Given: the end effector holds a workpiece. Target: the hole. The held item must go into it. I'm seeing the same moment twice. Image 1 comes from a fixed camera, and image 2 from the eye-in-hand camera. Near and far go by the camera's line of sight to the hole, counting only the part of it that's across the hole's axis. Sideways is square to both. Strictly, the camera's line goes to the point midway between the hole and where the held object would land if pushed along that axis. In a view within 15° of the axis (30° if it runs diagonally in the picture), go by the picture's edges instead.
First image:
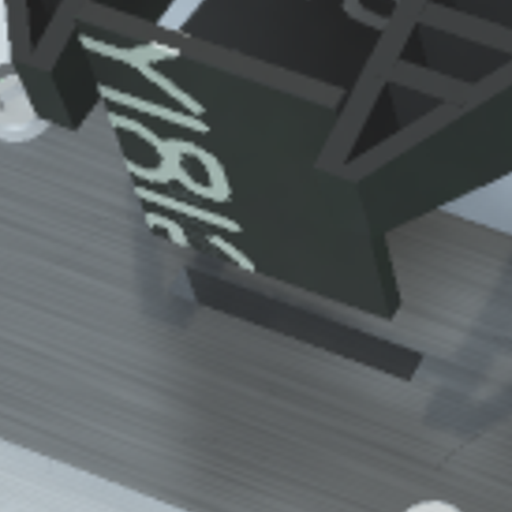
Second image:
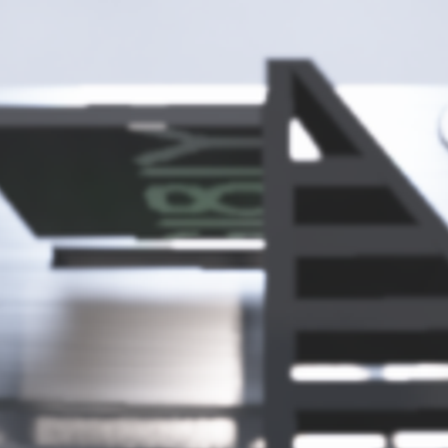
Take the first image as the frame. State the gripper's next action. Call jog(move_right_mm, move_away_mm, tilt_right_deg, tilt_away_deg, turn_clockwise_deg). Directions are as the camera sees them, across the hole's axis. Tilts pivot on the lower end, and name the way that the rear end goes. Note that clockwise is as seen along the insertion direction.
jog(0.2, 0.2, 0, 0, 0)
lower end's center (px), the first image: (276, 269)
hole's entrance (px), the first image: (295, 323)
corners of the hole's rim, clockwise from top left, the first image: (183, 265), (425, 354), (409, 381), (167, 291)
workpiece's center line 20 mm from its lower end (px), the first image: (236, 139)
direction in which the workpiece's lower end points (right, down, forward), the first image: [0.02, 0.51, 0.86]
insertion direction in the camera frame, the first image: [0.01, 0.51, 0.86]
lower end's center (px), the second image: (148, 232)
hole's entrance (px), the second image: (158, 258)
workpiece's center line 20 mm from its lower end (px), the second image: (123, 167)
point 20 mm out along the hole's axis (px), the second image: (135, 203)
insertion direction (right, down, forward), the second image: [0.00, 0.35, 0.94]
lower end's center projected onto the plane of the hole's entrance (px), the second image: (158, 256)
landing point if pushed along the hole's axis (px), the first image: (293, 325)
